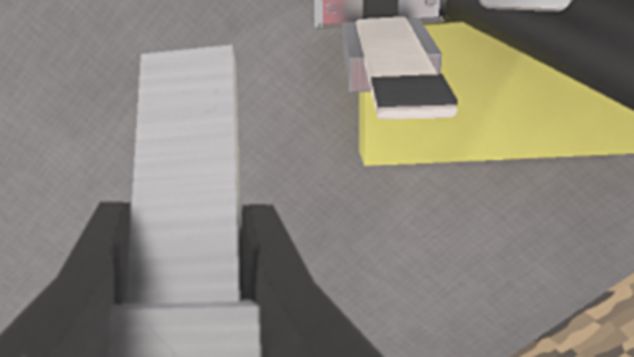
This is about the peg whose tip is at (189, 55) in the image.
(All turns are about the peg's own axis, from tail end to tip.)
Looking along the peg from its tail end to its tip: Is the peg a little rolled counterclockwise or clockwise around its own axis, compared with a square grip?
Counterclockwise
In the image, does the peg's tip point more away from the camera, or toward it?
Away
